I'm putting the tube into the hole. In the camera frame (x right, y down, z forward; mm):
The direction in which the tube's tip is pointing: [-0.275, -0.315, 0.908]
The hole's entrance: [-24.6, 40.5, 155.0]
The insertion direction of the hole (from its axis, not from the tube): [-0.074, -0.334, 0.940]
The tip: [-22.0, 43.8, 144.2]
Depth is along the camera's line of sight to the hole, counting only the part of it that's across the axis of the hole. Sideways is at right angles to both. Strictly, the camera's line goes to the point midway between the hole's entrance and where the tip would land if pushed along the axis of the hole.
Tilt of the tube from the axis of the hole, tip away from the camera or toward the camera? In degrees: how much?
away, 2°

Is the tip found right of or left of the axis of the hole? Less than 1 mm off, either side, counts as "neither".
right

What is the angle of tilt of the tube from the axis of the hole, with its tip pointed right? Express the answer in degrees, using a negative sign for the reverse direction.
-12

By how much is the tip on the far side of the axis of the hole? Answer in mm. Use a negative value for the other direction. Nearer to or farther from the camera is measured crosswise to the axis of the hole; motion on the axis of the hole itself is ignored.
-0.8
